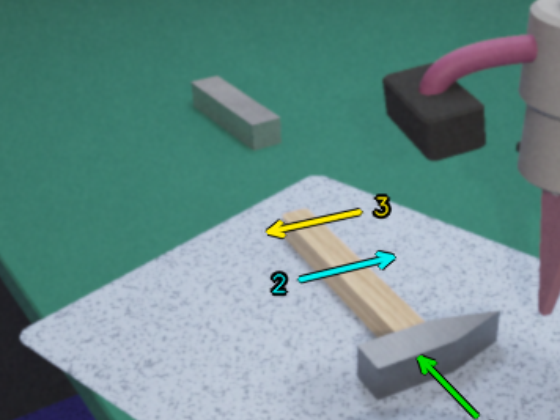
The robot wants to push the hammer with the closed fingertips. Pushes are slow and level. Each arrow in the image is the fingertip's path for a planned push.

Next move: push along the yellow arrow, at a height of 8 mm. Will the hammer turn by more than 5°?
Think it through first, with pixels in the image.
The push goes from [359, 212] to [269, 231].
In the image, it goes mostly left.
The center of mass is at [413, 344]. Projected to the push's height, it's at [413, 350].
The push's line passes above the center of mass.
Pushing left, above the center of mass, turns it counterclockwise.
Answer: Yes
